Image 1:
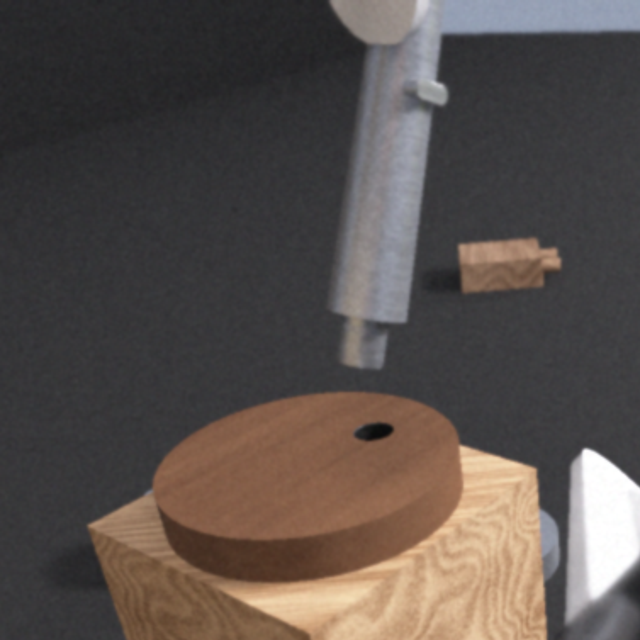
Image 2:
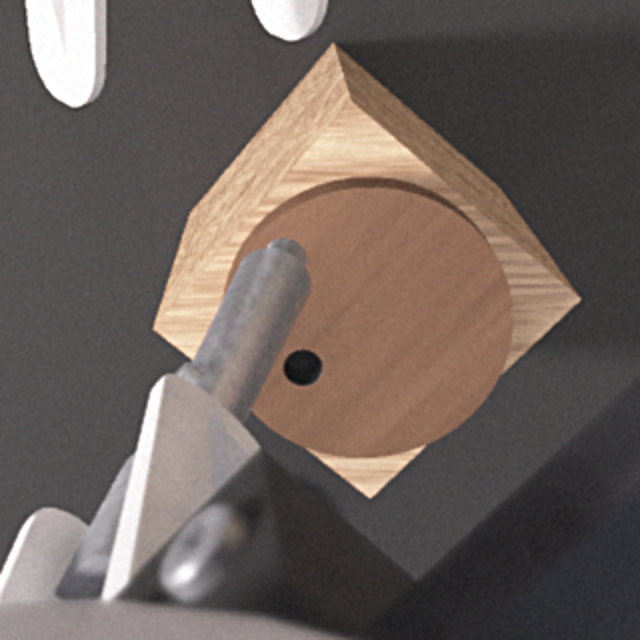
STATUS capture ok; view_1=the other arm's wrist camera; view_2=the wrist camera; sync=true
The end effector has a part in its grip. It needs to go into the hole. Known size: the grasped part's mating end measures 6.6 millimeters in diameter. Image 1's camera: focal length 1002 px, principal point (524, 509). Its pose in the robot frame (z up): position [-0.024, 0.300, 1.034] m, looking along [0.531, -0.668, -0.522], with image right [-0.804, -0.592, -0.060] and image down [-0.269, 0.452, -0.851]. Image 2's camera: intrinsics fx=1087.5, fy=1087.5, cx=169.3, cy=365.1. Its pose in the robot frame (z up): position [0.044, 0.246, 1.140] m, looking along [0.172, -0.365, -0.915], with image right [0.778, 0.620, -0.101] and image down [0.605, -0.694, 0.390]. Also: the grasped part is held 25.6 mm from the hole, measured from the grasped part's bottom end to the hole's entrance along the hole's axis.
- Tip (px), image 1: (359, 364)
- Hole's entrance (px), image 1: (373, 431)
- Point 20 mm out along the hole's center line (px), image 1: (357, 327)
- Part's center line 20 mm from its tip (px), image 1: (379, 221)
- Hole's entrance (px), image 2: (303, 367)
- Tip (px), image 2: (286, 255)
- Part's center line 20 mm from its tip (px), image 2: (249, 329)
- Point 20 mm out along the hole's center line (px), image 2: (304, 414)
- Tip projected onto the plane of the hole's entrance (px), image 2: (287, 212)
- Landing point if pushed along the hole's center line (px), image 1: (383, 515)

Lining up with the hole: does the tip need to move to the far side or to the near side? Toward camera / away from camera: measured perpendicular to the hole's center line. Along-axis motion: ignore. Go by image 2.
Far side

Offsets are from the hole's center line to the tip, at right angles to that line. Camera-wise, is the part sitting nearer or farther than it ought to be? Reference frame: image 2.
nearer

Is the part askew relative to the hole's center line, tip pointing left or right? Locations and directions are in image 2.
Right

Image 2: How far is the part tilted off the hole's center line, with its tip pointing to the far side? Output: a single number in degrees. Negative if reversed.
-15

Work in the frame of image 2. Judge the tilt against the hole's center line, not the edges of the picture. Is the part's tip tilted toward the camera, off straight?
Yes.
